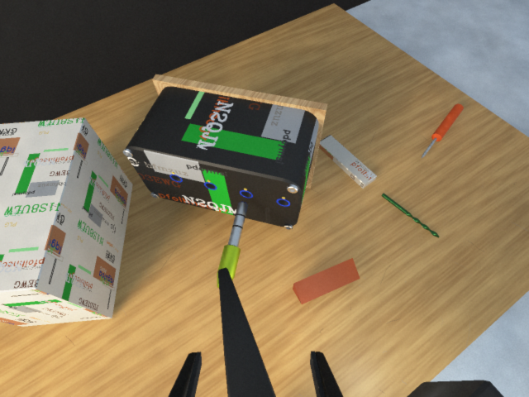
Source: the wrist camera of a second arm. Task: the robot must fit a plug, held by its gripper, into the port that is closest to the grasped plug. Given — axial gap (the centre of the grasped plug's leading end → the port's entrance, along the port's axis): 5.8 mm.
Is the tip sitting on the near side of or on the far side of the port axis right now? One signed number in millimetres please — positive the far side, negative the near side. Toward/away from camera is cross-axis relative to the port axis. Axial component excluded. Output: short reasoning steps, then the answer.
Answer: Tip at [243, 203], port at [246, 194]
Gap along the axis ≈ 5.8 mm
Pushed straight in, it lands at [246, 195]
Its miss has a component of 1.3 px to the far side
Scale that way ≈ 0.75 px/mm
Offset = 1.3 / 0.75 = 1.7 mm
Answer: 1.7
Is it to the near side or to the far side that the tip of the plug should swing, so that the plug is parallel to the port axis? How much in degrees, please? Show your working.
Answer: If it were straight, the plug would be seen about 63° from end-on
It's seen about 64° from end-on
Its back end leans 64 - 63 = 1° to the far side, so its tip points to the near side
Answer: far side, 1°
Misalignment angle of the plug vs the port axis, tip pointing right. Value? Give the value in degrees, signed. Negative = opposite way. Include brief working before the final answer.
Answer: Tip at [243, 203]
30 mm back along its center line: [232, 248]
If it were straight, that would be at [228, 246]
The difference has a component of 4.4 px right
At about 1.72 px/mm, that's 4.4 / 1.72 = 2.6 mm
Its back end leans asin(2.6 / 30) = 5° that way, so its tip points left
Answer: -5
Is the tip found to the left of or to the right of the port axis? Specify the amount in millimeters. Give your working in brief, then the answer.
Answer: Tip at [243, 203], port at [246, 194]
Gap along the axis ≈ 5.8 mm
Pushed straight in, it lands at [246, 195]
Its miss has a component of 0.5 px right
Scale that way ≈ 1.58 px/mm
Offset = 0.5 / 1.58 = 0.3 mm
Answer: right, 0.3 mm
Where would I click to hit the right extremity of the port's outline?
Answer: [251, 195]
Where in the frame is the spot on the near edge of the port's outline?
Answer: [247, 191]
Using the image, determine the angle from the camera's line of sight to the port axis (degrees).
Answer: 62°
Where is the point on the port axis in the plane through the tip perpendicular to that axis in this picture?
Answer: [243, 201]
